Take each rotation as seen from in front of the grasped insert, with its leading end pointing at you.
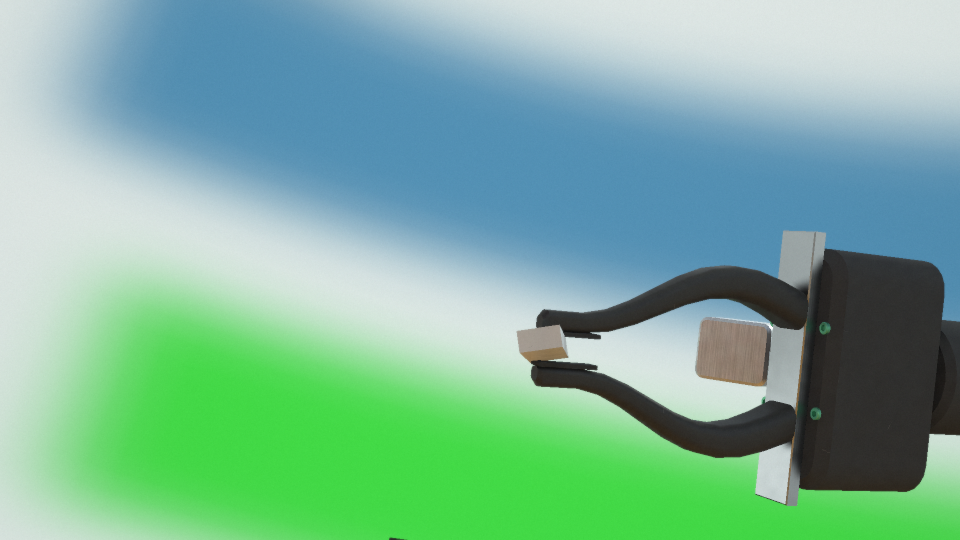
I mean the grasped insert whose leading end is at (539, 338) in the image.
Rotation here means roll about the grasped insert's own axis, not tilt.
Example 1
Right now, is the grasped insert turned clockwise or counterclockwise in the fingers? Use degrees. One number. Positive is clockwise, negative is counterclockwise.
-15
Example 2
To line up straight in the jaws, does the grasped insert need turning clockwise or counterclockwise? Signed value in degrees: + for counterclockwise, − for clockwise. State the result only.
-15
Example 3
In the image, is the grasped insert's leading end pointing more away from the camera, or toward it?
Toward
